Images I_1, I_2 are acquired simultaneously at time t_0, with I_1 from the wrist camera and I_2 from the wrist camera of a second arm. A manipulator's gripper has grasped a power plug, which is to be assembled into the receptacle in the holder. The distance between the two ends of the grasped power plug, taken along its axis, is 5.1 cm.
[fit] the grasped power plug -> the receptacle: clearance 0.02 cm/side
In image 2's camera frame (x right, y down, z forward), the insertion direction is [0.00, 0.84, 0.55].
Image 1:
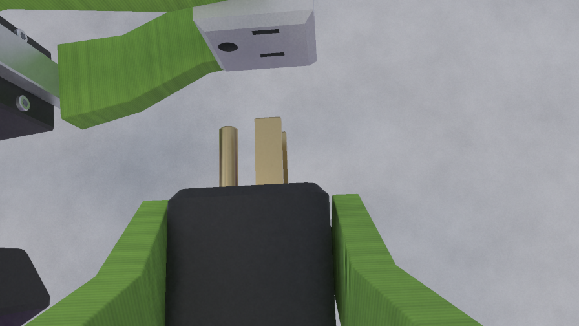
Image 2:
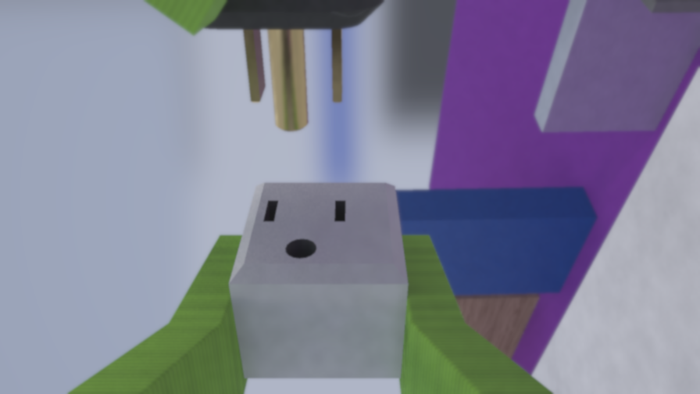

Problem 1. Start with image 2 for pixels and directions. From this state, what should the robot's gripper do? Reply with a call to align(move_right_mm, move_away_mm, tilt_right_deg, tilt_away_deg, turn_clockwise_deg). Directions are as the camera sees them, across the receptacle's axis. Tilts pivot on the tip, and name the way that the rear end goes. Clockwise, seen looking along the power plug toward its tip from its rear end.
align(0.2, 0.0, 0, 0, 0)
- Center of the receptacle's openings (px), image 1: [249, 45]
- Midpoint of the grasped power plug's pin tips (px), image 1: [251, 126]
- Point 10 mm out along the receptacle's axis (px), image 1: [250, 81]
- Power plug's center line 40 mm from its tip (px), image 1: [254, 291]
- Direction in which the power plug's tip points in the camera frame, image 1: [-0.04, -0.98, 0.21]
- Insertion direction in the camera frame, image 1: [-0.04, -0.98, 0.21]
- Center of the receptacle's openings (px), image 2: [303, 227]
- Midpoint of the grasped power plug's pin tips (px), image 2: [295, 109]
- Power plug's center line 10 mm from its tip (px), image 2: [291, 43]
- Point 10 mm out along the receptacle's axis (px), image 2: [300, 178]
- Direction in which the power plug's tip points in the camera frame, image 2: [0.00, 0.84, 0.55]
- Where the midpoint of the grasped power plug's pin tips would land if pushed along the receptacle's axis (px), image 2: [302, 227]
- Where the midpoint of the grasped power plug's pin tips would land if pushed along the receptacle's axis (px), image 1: [249, 45]

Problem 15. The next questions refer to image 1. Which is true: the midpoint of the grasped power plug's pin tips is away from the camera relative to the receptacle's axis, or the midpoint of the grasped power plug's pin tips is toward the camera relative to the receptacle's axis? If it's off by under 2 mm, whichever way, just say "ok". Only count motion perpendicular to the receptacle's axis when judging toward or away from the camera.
ok

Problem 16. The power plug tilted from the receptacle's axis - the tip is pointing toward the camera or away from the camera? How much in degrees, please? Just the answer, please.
0.0°
